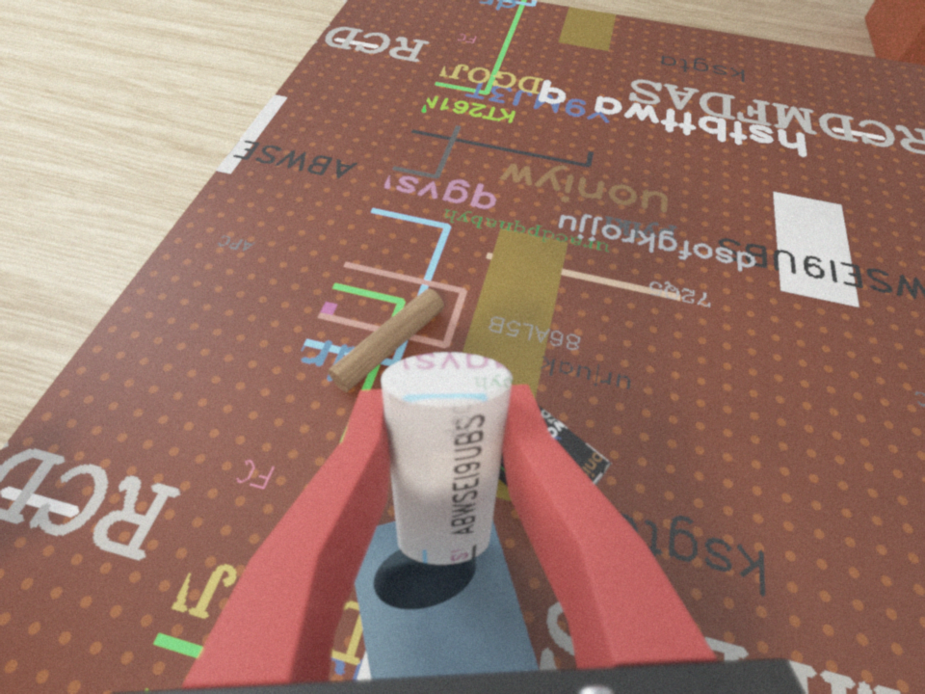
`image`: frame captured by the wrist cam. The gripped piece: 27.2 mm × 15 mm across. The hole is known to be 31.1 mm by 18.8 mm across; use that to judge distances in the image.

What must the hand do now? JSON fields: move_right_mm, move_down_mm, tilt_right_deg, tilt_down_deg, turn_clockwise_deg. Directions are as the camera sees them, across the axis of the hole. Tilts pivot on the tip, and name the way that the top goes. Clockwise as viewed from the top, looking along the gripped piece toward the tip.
{"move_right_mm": -5.3, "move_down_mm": 8.3, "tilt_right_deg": 0, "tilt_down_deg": 12, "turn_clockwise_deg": -13}
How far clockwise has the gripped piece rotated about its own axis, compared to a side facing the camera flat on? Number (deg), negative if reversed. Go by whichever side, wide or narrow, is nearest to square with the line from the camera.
-3
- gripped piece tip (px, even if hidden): (443, 541)
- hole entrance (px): (425, 573)
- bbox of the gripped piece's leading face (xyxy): [402, 521, 485, 562]
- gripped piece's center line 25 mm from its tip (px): (444, 497)
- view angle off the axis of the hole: 11°
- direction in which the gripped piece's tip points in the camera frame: [-0.03, 0.71, 0.70]
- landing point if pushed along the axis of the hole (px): (443, 544)
